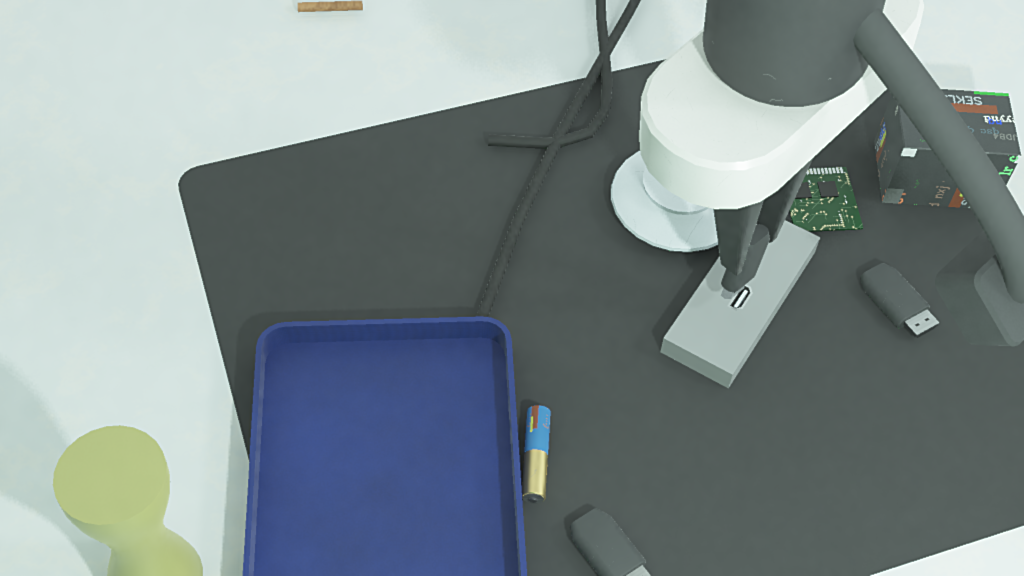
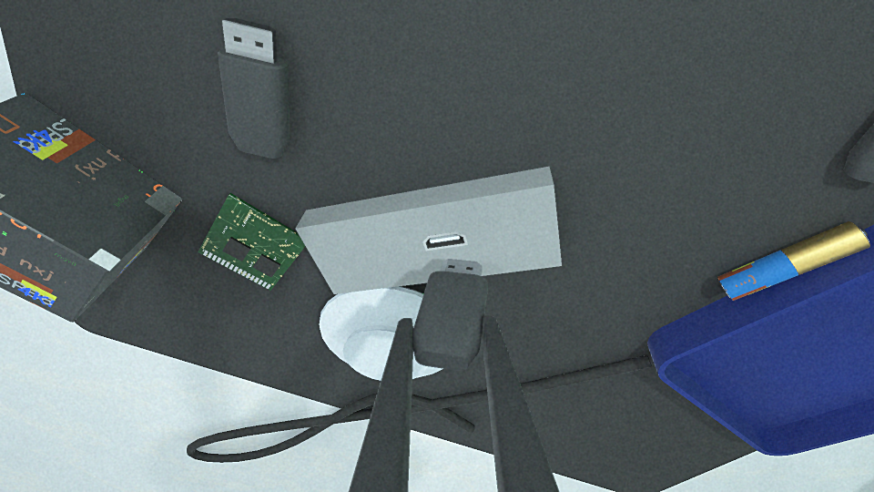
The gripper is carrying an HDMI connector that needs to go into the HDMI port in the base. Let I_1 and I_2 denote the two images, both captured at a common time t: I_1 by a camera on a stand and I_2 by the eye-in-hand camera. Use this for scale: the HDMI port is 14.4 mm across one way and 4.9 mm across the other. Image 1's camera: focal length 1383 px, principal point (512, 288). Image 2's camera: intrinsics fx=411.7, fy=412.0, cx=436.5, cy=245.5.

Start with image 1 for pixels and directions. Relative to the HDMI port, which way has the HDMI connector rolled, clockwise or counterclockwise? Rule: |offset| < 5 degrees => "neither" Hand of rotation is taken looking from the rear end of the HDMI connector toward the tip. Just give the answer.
clockwise
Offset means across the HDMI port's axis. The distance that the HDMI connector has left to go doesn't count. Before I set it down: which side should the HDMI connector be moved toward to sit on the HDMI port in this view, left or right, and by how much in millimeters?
Right, 4.3 millimeters
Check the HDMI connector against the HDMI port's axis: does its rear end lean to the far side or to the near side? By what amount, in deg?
far side, 5 degrees
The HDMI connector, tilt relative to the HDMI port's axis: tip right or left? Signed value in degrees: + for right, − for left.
-3
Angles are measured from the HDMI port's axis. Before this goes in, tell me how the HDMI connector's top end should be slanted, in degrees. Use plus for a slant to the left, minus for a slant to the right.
+3°
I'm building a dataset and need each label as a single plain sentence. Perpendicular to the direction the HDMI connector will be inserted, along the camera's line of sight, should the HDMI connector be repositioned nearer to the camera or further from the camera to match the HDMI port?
It should be repositioned further from the camera.
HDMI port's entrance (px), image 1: (741, 297)
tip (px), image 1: (733, 291)
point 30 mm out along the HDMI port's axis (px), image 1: (752, 260)
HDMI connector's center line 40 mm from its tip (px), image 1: (755, 235)
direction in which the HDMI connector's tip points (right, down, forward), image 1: [-0.11, 0.62, 0.78]
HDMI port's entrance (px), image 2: (444, 240)
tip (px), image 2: (462, 264)
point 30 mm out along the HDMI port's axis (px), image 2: (437, 300)
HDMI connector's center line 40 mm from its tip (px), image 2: (441, 359)
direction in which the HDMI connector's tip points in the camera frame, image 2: [0.19, -0.62, 0.76]
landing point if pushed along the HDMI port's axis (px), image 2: (463, 244)
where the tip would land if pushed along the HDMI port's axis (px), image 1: (729, 304)
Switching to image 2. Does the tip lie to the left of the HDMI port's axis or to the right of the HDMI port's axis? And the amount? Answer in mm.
right, 7.2 mm
